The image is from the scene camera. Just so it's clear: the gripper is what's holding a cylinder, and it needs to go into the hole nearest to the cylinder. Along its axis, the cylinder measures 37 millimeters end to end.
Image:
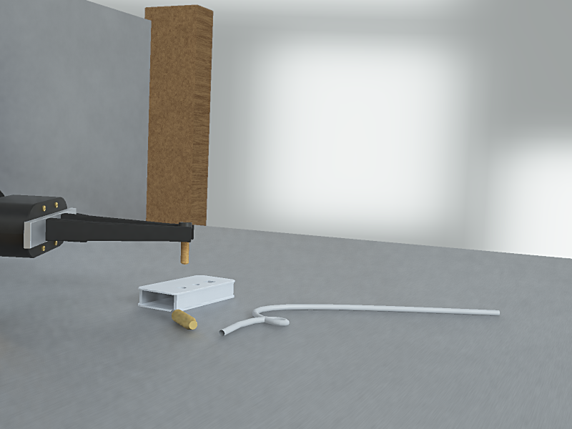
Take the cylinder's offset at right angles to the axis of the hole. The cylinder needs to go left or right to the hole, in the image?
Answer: Left
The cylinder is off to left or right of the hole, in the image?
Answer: Right
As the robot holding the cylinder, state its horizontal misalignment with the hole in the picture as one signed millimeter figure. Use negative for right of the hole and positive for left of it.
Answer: -2.3 mm
